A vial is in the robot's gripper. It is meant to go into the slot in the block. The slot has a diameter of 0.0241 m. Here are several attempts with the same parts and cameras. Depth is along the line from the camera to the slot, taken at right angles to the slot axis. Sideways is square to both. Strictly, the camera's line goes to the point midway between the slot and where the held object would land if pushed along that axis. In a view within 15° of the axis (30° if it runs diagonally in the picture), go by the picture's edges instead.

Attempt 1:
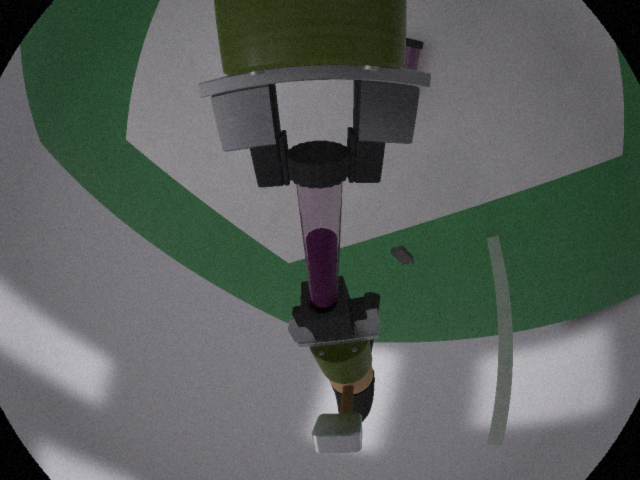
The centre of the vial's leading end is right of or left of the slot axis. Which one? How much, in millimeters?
2 mm right
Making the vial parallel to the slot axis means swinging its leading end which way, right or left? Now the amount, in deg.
13 degrees right
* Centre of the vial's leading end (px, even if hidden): (323, 296)
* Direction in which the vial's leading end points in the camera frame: [0.04, 0.69, 0.72]

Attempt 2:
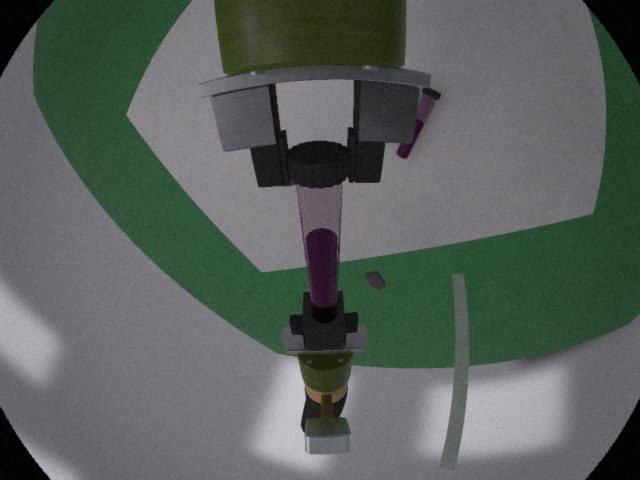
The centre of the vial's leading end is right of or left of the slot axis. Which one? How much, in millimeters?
0 mm
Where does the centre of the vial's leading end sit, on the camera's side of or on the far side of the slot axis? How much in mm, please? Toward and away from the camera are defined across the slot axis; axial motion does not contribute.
0 mm
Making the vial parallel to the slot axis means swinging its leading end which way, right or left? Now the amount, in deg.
0 degrees
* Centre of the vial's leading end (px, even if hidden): (323, 296)
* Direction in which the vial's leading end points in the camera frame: [0.04, 0.69, 0.72]

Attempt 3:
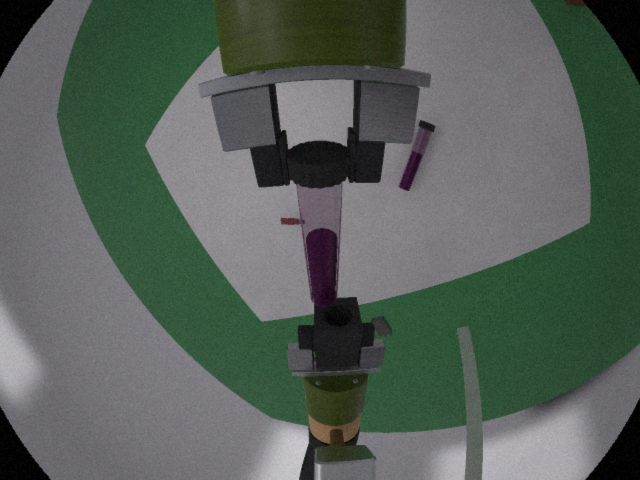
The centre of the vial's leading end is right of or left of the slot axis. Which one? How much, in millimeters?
12 mm left
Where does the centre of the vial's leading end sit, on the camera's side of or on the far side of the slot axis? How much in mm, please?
7 mm to the far side
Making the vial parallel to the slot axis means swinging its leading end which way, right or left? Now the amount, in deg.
0 degrees
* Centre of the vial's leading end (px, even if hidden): (323, 296)
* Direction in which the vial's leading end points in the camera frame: [0.04, 0.69, 0.72]

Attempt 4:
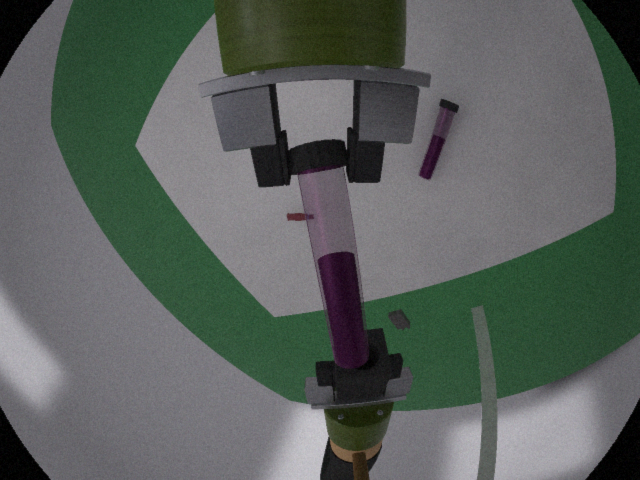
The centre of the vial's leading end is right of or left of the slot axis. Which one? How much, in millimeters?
7 mm left
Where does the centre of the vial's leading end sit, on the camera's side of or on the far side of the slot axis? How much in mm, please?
11 mm to the camera's side
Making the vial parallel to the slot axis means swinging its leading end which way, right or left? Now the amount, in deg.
9 degrees left
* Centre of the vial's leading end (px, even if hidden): (351, 357)
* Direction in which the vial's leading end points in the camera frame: [0.18, 0.96, 0.23]

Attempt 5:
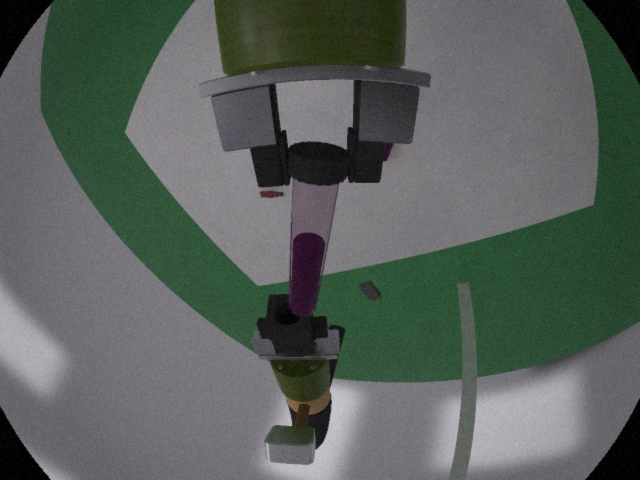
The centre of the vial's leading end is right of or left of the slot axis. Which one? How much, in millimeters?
14 mm right
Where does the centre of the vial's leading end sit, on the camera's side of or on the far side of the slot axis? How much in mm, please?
11 mm to the camera's side
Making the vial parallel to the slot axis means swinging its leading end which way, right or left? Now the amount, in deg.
10 degrees right
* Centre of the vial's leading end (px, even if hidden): (302, 305)
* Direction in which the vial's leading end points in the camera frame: [-0.11, 0.75, 0.66]

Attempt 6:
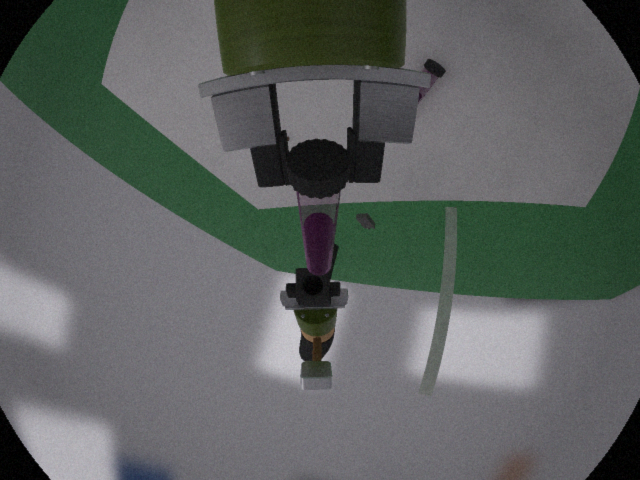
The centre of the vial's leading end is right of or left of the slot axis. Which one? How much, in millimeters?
9 mm right
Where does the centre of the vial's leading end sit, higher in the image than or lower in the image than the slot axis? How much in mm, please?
6 mm higher
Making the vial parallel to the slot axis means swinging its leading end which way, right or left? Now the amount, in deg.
1 degree right
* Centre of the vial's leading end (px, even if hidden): (318, 264)
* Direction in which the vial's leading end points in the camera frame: [0.01, 0.45, 0.89]

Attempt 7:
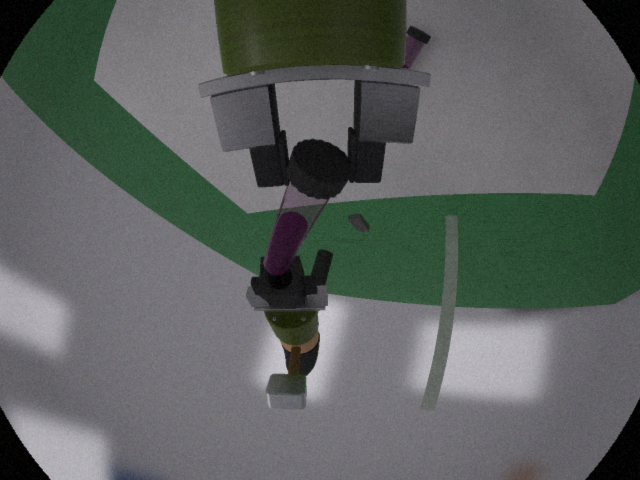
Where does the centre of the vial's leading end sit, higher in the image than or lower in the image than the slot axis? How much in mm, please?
6 mm higher
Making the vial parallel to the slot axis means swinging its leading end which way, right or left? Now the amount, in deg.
21 degrees right
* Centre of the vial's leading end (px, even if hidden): (275, 263)
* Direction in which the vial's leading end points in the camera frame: [-0.32, 0.44, 0.84]

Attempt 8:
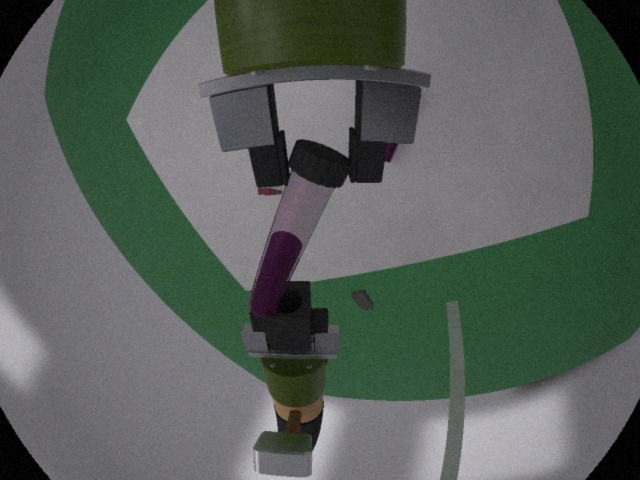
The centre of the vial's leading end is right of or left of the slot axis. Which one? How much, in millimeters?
20 mm left
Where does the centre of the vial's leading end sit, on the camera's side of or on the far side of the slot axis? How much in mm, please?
4 mm to the camera's side
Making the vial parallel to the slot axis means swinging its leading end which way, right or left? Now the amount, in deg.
21 degrees right
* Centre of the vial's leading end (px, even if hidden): (261, 306)
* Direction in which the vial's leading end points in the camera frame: [-0.38, 0.73, 0.57]
